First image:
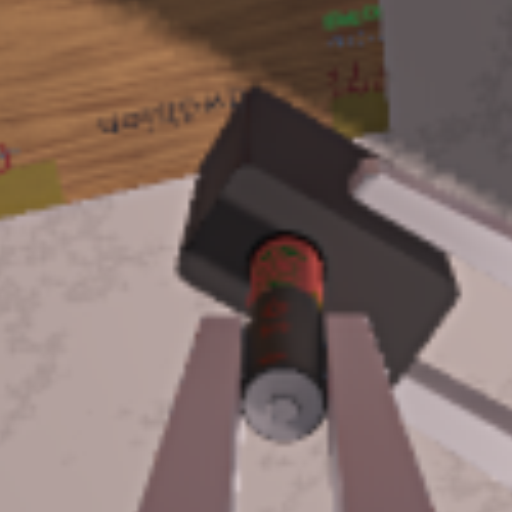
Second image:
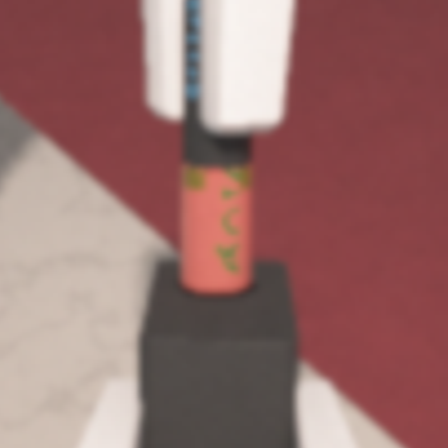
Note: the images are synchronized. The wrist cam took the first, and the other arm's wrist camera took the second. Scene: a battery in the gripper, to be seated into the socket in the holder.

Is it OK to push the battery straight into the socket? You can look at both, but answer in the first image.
Yes. It's lined up and straight, so slide it straight in.
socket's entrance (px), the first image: [285, 269]
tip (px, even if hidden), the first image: [286, 269]
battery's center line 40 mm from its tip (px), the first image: [283, 390]
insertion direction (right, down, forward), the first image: [0.06, -0.32, 0.95]
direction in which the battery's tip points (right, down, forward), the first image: [0.07, -0.32, 0.94]
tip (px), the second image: [216, 283]
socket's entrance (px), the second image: [216, 284]
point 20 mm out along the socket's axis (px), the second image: [217, 157]
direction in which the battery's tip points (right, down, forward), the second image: [0.00, 0.96, 0.28]
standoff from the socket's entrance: 0 mm
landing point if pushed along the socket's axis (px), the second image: [216, 285]
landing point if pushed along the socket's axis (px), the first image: [286, 269]
